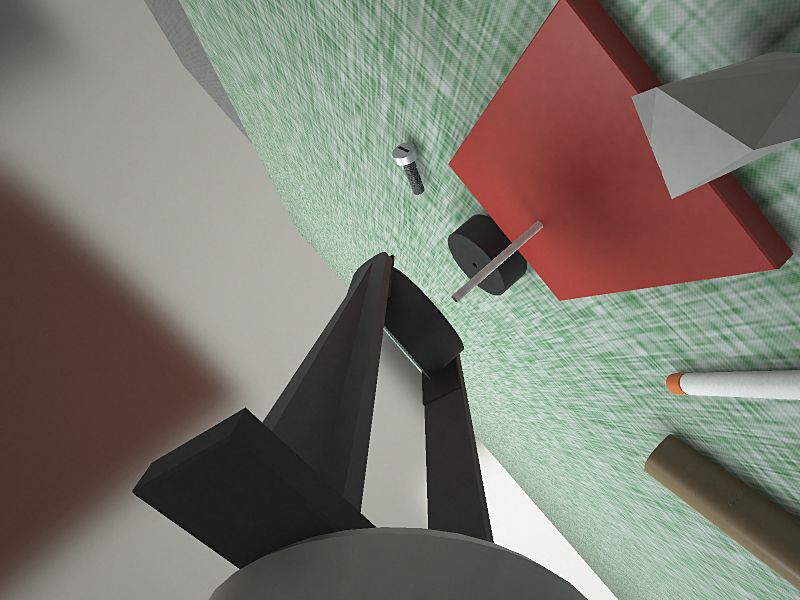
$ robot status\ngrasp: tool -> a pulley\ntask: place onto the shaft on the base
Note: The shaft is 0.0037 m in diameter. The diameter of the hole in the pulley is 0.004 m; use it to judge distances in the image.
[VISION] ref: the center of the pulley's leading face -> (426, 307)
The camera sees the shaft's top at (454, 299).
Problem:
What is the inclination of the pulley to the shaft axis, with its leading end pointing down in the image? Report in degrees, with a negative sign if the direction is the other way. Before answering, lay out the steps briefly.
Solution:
Leading end at (426, 307)
10 mm back along its center line: (409, 323)
If it were straight, that would be at (409, 322)
The difference has a component of 0.3 px down in the image
At about 2.36 px/mm, that's 0.3 / 2.36 = 0.1 mm
Its rear end leans asin(0.1 / 10) = 1° that way, so its leading end points up in the image
So: -1
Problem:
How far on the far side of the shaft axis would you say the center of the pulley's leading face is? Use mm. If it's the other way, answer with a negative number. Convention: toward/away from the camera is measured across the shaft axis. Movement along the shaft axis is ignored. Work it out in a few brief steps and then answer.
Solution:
Leading end at (426, 307), shaft at (454, 299)
Gap along the axis ≈ 11.1 mm
Pushed straight on, it lands at (445, 291)
Its miss has a component of 1.2 px away from the camera
Scale that way ≈ 0.63 px/mm
Offset = 1.2 / 0.63 = 1.9 mm
So: 1.9
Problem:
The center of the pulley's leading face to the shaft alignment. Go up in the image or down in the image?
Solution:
Down
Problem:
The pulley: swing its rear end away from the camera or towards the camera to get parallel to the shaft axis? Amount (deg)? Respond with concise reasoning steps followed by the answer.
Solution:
If it were straight, the pulley would be seen about 78° from end-on
It's seen about 83° from end-on
Its rear end leans 83 - 78 = 5° away from the camera, so its leading end points towards the camera
So: Towards, 5 deg
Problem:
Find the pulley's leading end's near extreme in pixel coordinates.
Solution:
(432, 301)
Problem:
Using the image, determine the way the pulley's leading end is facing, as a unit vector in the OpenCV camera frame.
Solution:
[0.75, -0.66, 0.09]
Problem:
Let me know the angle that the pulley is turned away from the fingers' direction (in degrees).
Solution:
66 deg
